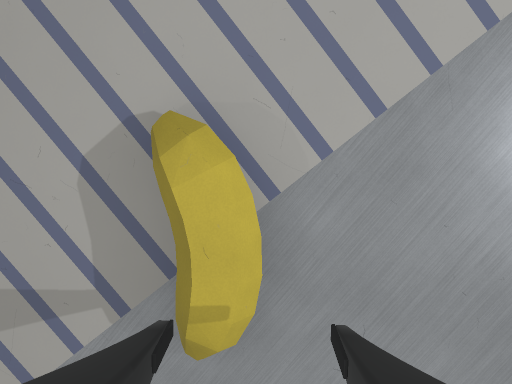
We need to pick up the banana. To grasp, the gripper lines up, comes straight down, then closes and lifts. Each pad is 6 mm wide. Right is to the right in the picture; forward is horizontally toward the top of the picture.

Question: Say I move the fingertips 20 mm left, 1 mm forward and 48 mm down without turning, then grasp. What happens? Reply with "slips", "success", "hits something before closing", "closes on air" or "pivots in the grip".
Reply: success
